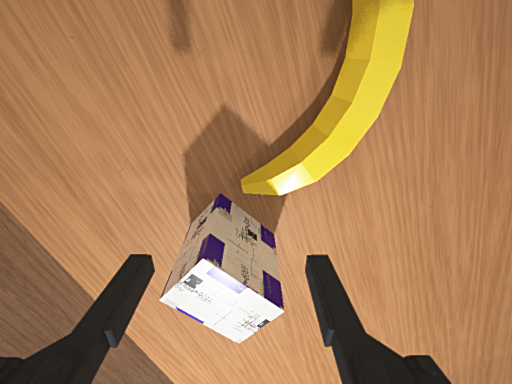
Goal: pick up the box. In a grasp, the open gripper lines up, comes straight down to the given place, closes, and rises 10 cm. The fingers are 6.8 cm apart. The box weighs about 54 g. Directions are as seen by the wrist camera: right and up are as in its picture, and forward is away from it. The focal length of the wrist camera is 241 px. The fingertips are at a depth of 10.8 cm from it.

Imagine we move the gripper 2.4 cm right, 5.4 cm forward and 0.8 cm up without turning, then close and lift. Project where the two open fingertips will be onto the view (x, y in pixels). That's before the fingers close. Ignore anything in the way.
(223, 226) and (323, 226)

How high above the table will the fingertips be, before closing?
4.5 cm

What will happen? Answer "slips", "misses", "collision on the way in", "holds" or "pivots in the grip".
collision on the way in
